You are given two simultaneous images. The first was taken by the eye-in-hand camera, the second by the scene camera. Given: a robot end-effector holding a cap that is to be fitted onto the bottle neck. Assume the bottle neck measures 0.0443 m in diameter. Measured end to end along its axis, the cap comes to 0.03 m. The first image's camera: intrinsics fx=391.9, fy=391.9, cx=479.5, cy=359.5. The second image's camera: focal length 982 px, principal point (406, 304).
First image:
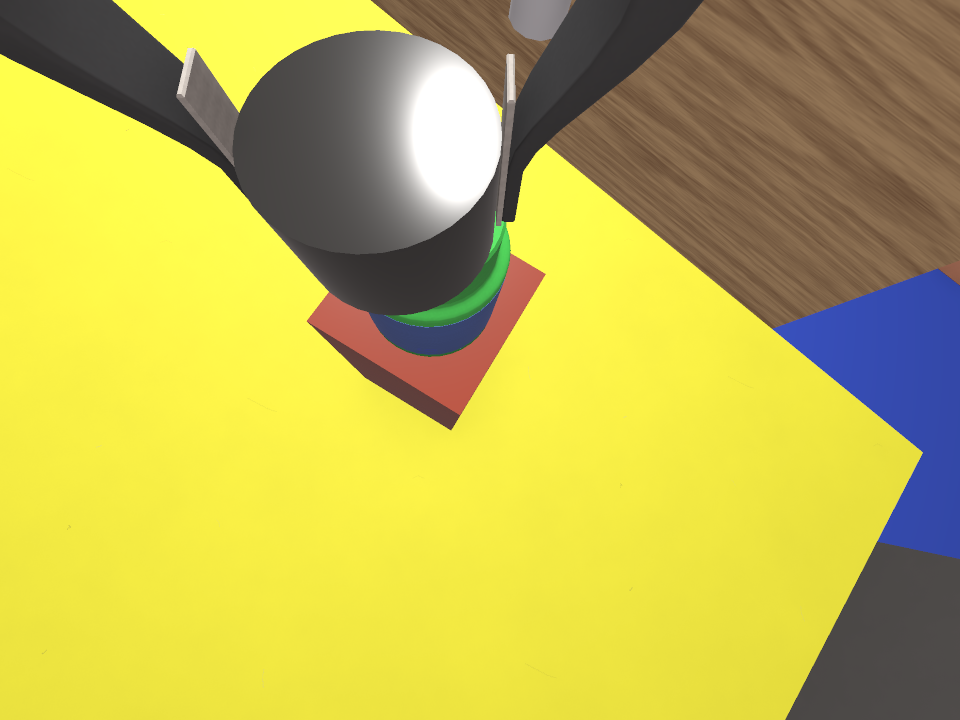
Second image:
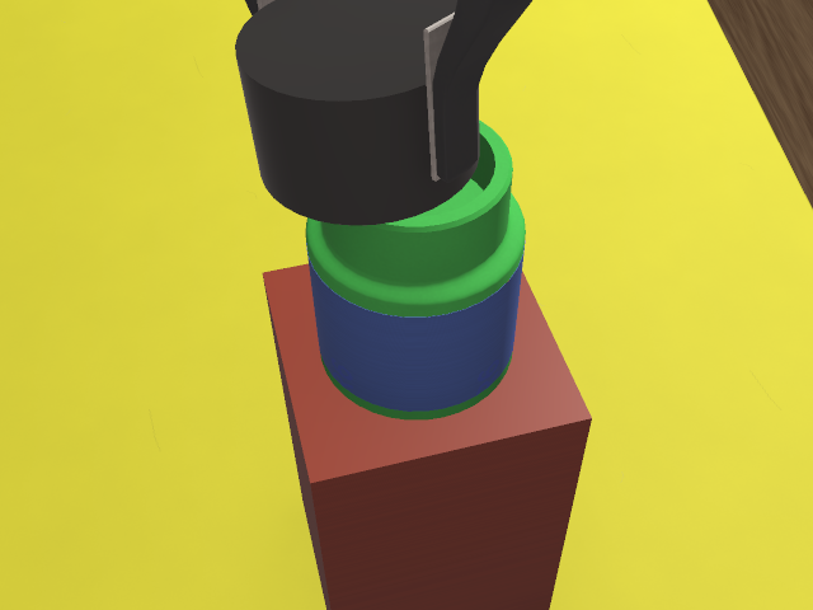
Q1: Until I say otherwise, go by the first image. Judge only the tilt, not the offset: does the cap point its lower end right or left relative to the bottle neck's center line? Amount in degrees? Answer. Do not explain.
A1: 5° right
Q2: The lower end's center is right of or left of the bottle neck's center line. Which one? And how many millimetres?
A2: 8 mm left
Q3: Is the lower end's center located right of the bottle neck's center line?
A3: no
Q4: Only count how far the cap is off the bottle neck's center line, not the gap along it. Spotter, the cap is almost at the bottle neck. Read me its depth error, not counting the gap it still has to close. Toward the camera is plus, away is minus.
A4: +7 mm
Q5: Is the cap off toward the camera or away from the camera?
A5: toward the camera
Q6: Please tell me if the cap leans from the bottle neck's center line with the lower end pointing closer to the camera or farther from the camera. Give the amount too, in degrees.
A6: 1° closer
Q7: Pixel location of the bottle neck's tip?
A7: (426, 207)
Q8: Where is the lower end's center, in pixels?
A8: (399, 226)
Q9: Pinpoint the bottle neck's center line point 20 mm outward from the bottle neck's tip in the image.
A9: (424, 152)
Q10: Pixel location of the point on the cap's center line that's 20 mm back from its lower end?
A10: (381, 171)
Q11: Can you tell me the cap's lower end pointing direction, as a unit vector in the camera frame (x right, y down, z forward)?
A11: [-0.01, 0.24, 0.97]
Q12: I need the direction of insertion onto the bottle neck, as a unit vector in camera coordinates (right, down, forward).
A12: [-0.10, 0.22, 0.97]
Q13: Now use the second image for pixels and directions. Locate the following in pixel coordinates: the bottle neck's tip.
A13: (414, 161)
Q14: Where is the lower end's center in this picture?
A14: (369, 155)
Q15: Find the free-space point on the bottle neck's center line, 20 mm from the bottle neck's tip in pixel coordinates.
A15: (414, 88)
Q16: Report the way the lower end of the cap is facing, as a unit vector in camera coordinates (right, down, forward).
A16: [0.06, 0.71, 0.70]
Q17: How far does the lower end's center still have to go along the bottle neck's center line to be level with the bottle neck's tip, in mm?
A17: 2 mm
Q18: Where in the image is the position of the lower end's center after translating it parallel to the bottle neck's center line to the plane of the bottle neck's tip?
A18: (369, 163)
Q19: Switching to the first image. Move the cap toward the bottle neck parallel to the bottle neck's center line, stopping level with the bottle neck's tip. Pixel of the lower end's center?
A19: (400, 230)
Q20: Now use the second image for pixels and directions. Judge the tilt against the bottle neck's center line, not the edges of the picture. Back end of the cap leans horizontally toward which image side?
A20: Left
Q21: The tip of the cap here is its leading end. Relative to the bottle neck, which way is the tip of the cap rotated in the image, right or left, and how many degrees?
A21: Right, 3 degrees
